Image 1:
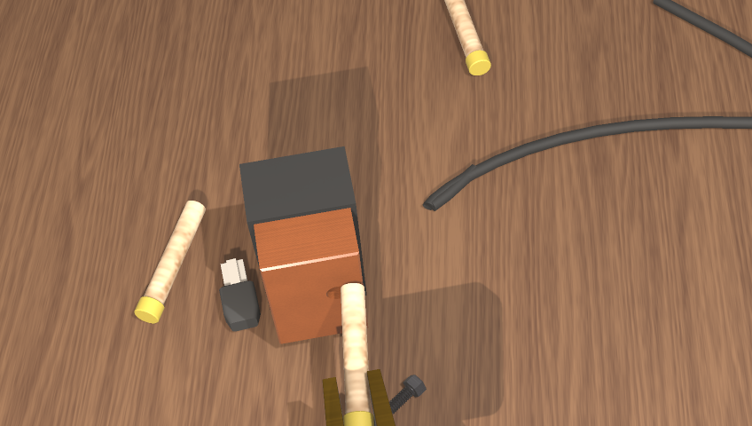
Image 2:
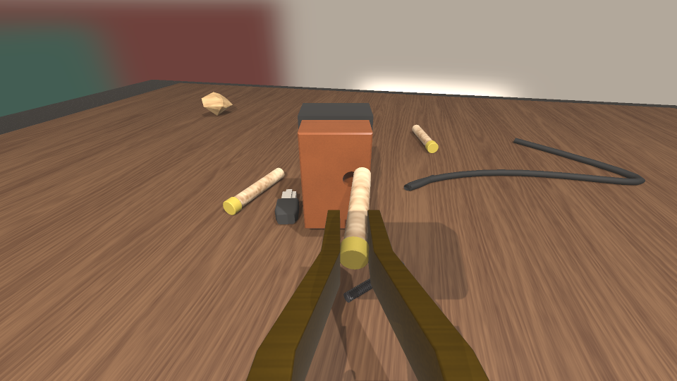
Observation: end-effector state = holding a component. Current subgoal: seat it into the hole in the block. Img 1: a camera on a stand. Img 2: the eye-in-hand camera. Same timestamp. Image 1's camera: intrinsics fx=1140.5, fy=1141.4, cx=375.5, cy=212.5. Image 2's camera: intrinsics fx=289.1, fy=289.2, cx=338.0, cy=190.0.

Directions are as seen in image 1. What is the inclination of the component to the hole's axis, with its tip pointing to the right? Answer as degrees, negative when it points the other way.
+7

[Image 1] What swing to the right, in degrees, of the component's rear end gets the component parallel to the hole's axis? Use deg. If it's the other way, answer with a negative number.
+7

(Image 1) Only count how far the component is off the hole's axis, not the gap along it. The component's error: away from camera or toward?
Toward the camera.

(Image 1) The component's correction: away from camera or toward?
Away from the camera.

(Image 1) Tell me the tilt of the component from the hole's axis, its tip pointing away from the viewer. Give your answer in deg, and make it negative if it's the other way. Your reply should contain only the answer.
-5

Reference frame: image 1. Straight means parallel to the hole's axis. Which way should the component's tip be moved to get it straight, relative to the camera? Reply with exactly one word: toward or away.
away
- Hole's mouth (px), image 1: (338, 292)
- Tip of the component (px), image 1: (352, 288)
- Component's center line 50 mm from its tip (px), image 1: (357, 392)
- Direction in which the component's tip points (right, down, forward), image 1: [-0.05, -0.87, 0.48]
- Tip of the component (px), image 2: (362, 174)
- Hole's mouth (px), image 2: (351, 179)
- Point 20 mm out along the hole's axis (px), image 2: (352, 196)
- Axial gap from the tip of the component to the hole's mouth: 1.3 mm
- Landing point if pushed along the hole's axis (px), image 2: (362, 173)
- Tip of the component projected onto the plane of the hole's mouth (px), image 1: (352, 285)

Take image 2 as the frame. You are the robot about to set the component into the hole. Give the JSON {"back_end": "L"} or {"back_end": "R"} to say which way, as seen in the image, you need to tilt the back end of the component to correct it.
{"back_end": "R"}
